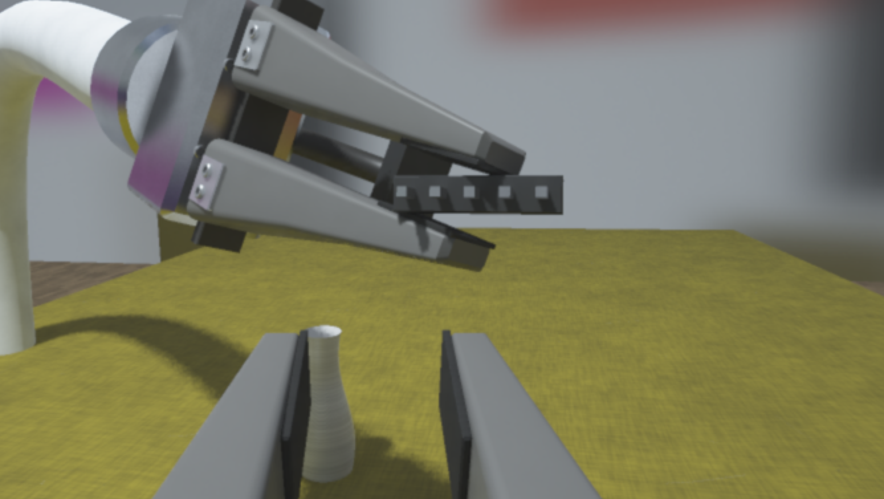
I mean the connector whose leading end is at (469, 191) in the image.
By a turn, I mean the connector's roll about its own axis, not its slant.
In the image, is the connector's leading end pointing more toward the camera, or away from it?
Toward
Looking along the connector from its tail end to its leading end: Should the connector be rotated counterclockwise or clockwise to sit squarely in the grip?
Counterclockwise
